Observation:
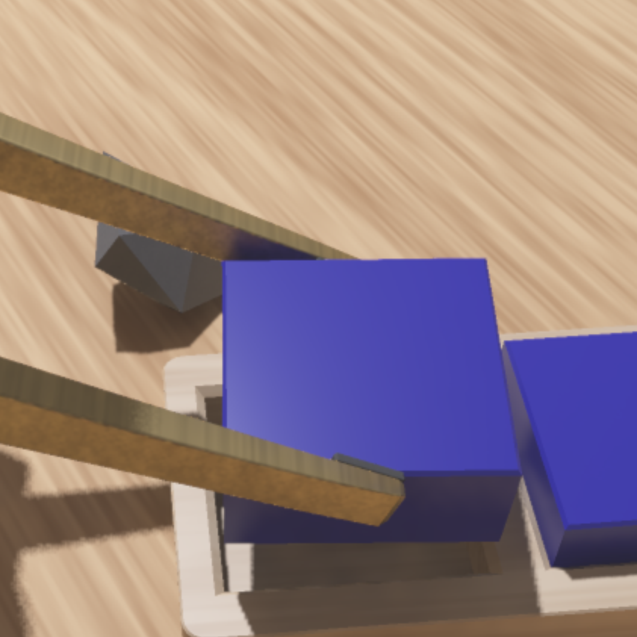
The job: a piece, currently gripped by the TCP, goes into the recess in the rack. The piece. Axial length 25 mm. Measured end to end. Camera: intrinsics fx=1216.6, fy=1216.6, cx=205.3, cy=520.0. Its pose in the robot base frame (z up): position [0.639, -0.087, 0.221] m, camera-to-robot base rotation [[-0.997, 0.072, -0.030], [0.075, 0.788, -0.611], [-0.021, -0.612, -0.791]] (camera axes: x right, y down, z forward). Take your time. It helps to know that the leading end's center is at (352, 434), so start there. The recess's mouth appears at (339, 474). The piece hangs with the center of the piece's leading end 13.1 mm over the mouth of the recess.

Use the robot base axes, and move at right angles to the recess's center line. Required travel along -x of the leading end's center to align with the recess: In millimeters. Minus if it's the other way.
-2
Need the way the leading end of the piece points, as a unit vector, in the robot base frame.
[-0.01, -0.09, -1.00]
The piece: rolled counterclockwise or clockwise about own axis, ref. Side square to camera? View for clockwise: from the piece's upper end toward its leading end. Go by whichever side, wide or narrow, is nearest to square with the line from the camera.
Counterclockwise
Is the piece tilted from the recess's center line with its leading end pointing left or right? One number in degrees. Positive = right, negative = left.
-1
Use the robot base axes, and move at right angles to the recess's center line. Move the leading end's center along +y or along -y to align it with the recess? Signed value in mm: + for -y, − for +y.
0
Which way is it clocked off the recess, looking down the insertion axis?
Clockwise
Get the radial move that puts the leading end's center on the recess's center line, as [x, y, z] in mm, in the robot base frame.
[2.0, -0.3, 0.0]
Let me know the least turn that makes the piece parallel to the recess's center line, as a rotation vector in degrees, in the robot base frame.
[5, -1, 0]
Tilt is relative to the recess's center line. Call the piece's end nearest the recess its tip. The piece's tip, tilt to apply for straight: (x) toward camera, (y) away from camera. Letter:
x
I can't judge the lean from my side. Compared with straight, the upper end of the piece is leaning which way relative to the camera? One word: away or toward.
toward
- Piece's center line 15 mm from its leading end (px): (358, 390)
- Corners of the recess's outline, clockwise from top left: (203, 391), (439, 375), (491, 567), (224, 587)
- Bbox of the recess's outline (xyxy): [203, 375, 491, 587]
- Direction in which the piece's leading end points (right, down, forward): [0.02, 0.54, 0.84]
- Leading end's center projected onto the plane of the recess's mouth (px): (348, 474)
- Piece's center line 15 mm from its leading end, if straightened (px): (358, 384)
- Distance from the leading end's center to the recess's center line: 2 mm
